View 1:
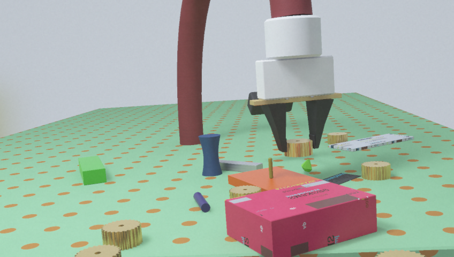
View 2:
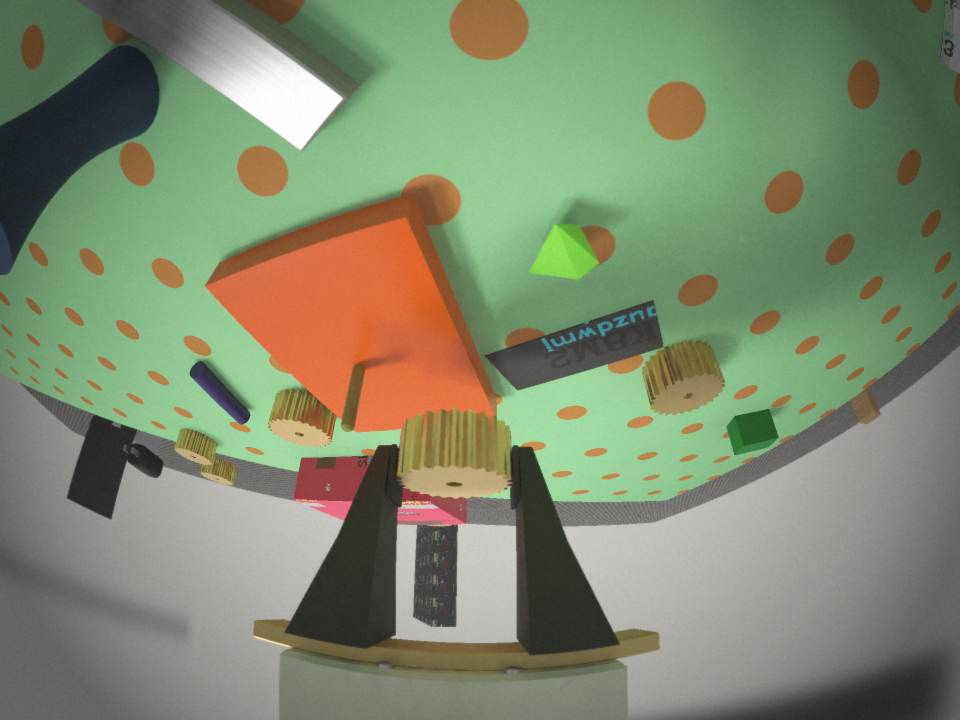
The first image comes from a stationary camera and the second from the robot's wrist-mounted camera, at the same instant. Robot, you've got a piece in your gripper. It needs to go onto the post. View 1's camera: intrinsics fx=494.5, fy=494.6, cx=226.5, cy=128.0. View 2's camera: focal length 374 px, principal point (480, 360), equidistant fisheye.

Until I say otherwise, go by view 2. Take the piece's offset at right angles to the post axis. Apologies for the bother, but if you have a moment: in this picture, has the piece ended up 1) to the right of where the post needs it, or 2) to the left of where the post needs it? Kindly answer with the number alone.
1
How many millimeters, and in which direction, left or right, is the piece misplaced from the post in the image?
38.3 mm, right
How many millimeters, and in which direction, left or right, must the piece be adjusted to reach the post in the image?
38.3 mm, left
